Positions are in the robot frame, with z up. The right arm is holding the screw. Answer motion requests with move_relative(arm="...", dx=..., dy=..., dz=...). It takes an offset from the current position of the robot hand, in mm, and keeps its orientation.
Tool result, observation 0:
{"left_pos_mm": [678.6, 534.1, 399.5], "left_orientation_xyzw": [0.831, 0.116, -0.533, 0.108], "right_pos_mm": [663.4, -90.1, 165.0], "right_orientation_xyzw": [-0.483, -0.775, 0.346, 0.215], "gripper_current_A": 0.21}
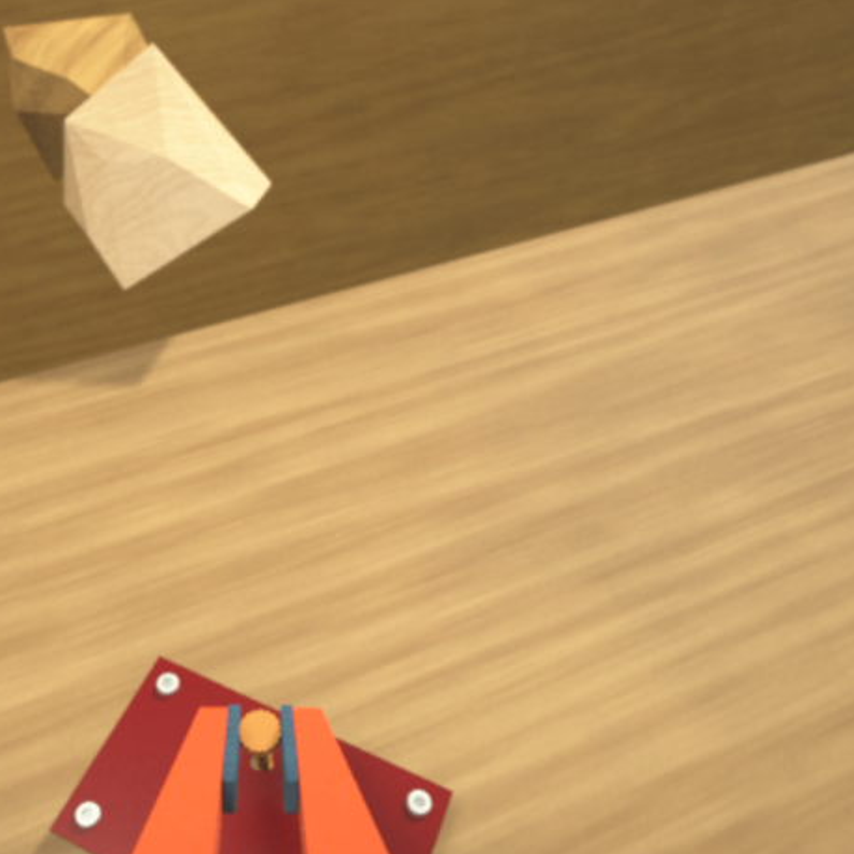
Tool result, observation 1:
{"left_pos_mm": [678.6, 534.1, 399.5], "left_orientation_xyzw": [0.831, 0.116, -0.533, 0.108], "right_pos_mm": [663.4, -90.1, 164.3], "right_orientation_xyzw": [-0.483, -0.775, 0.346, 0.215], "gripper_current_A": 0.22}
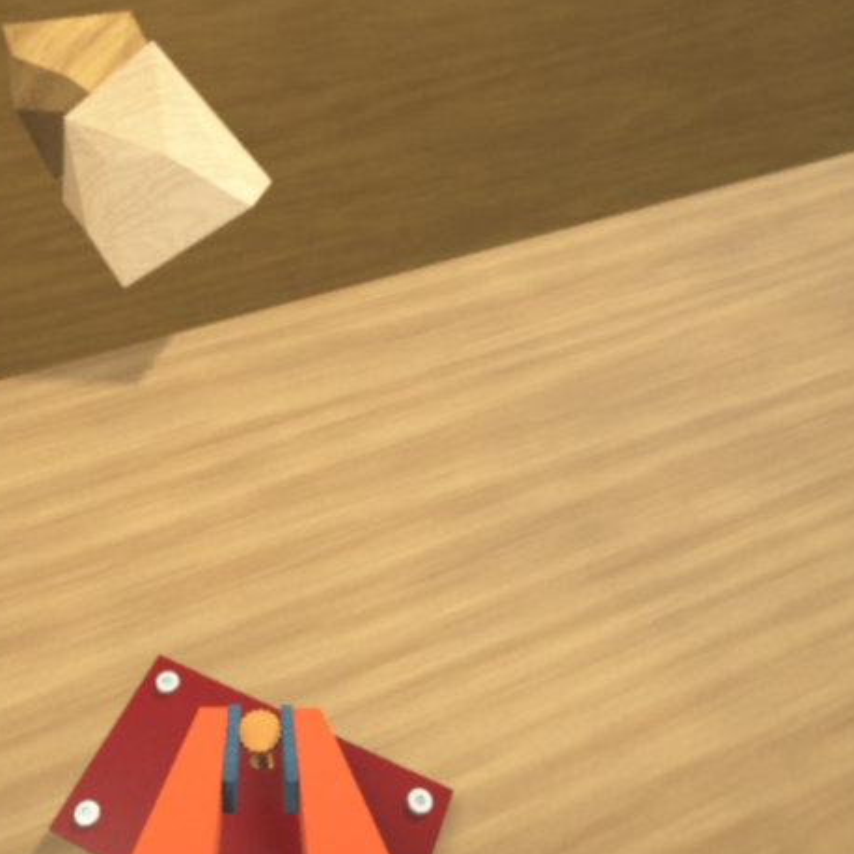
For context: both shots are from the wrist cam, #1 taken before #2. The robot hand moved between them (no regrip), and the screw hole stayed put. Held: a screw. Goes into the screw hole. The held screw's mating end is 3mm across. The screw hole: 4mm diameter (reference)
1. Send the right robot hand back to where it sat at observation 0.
move_relative(arm="right", dx=0.0, dy=0.0, dz=0.7)
